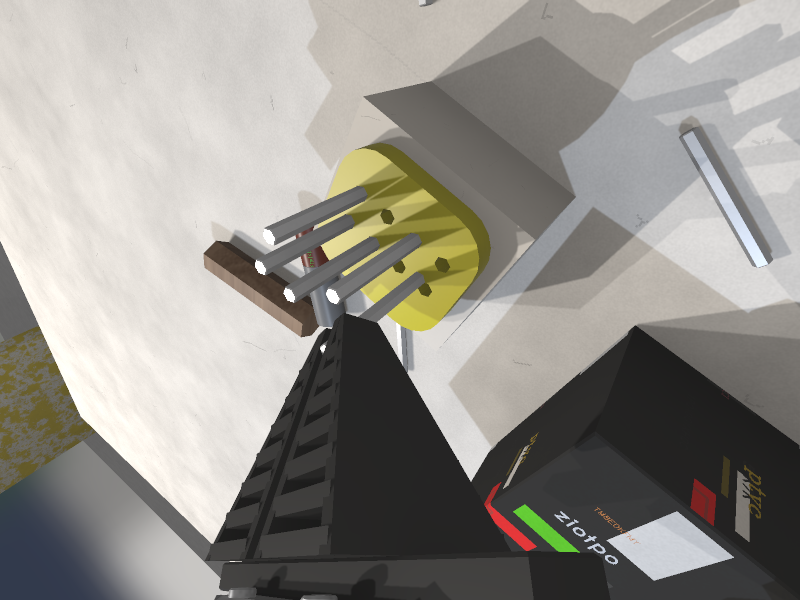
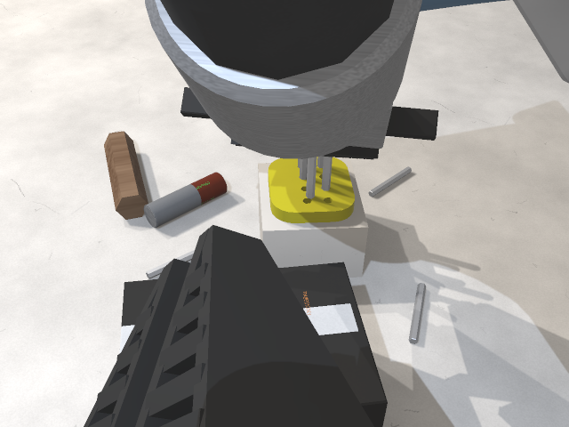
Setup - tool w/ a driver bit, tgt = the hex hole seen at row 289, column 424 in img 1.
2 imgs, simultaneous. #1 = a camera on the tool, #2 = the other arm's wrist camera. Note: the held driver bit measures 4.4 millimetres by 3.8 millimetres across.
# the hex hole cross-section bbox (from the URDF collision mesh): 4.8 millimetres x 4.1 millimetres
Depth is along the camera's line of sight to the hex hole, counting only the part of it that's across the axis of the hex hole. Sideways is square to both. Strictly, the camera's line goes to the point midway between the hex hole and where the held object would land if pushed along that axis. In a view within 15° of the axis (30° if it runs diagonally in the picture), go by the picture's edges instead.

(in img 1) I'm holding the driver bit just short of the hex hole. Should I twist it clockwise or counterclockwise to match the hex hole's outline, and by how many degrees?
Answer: Counterclockwise, 13 degrees.

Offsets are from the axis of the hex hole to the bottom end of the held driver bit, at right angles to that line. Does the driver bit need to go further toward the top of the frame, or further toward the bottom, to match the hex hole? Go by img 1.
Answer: Further toward the bottom
